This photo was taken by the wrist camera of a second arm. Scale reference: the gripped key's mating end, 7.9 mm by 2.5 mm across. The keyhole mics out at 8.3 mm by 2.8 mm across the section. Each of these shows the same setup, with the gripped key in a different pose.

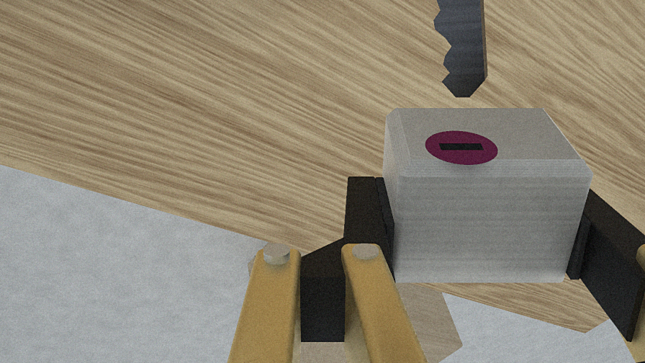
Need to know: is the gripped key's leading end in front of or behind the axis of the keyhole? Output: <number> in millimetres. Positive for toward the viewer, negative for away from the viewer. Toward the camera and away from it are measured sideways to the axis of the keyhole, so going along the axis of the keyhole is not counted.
5.7

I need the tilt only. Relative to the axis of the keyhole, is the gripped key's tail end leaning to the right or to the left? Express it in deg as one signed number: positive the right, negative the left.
-11

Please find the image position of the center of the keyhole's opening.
[461, 147]

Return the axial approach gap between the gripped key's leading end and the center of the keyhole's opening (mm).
13.2

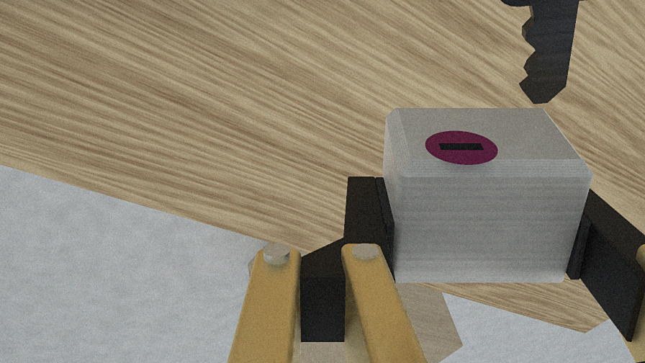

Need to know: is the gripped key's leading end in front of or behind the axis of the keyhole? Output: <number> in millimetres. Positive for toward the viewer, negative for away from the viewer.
0.3

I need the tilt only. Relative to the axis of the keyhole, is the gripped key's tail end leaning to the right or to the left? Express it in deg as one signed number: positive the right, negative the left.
-4

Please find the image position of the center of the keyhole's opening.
[461, 147]

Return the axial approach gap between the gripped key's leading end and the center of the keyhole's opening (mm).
11.7

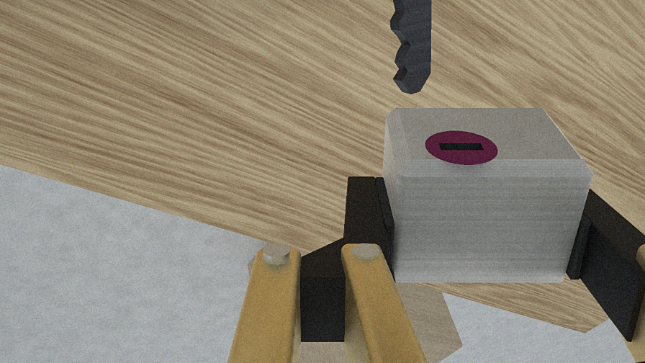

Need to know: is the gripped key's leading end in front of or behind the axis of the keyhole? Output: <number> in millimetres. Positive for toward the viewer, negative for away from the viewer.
-0.6

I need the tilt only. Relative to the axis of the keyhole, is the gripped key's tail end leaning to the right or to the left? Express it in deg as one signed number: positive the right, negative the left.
-5

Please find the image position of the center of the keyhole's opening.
[461, 147]

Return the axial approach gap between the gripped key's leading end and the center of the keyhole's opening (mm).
10.3

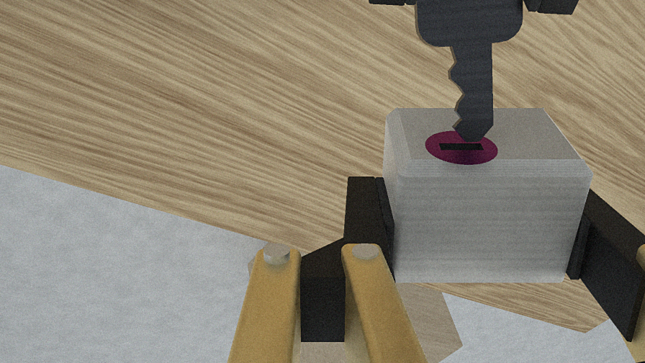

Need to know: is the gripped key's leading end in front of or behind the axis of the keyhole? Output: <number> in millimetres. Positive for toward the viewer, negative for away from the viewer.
-0.5

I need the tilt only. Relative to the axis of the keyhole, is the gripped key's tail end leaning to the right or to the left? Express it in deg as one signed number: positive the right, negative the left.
-10

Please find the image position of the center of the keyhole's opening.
[461, 147]

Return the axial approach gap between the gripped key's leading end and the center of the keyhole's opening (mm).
1.3

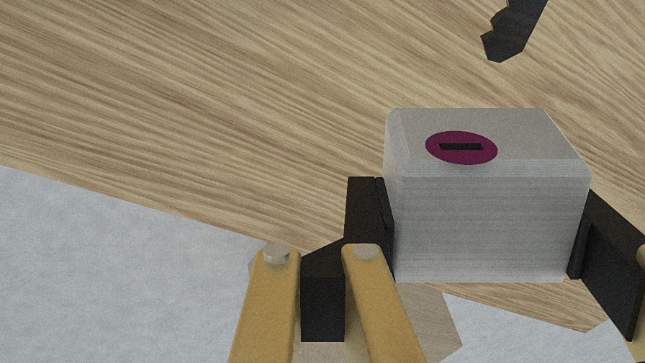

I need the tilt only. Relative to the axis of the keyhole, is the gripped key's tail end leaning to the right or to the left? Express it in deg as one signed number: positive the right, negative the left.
15

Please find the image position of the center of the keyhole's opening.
[461, 147]

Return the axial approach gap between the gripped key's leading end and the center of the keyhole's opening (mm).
18.0

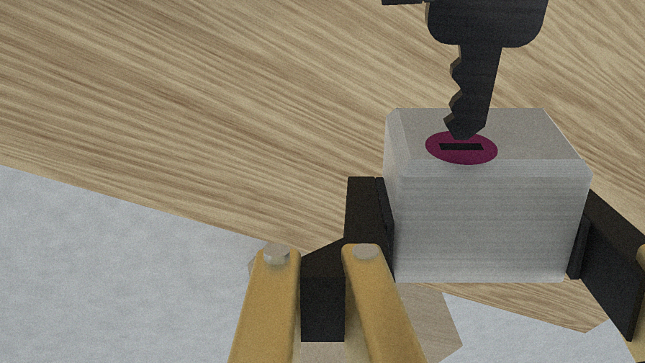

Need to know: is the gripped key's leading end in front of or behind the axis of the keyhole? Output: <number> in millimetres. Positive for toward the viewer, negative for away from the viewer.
2.1

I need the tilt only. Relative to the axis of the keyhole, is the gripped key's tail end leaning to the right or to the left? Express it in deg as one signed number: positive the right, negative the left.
3

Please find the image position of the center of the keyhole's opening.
[461, 147]

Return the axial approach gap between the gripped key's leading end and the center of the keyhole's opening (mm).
3.2

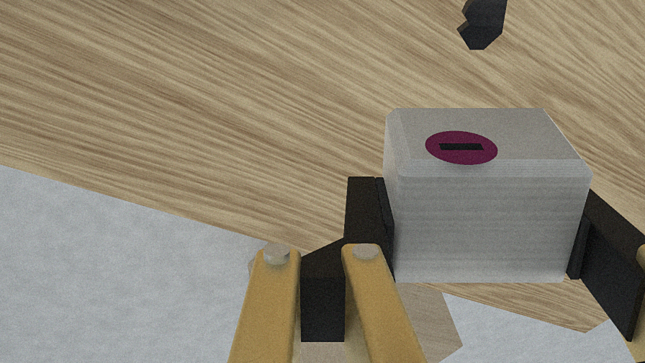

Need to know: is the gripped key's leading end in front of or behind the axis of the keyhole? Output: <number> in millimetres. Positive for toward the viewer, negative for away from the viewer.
0.0

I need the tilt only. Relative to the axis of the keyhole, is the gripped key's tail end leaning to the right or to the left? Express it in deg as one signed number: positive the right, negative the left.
0

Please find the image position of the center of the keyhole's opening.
[461, 147]

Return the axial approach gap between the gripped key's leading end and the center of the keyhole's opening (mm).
19.9

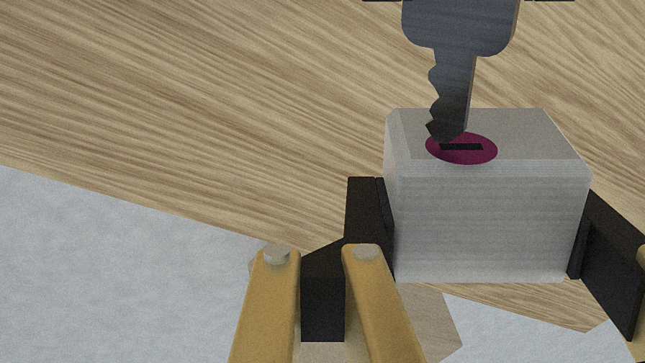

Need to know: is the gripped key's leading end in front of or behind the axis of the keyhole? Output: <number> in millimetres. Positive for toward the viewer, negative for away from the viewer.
1.0

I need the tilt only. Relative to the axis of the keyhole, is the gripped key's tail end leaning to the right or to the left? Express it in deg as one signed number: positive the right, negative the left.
0

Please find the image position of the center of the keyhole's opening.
[461, 147]

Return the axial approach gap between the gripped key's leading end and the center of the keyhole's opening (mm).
1.5
